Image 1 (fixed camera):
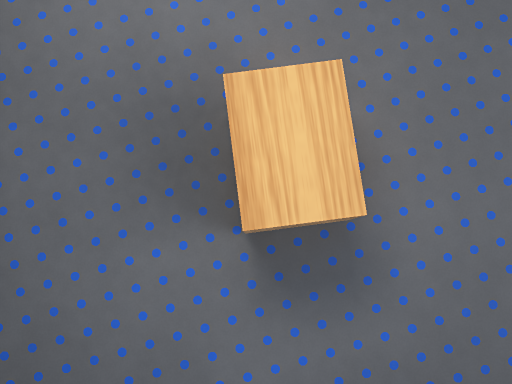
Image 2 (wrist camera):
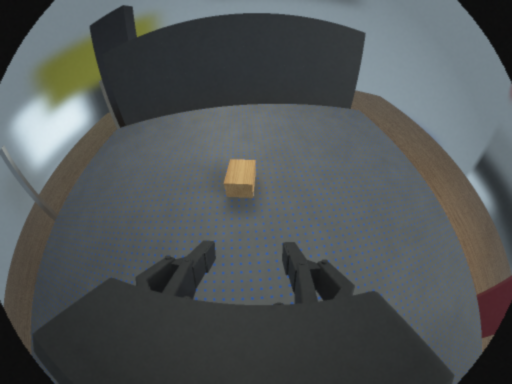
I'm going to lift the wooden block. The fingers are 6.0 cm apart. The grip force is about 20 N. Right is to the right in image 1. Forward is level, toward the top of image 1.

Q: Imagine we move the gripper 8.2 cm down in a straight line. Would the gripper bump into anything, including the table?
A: No.
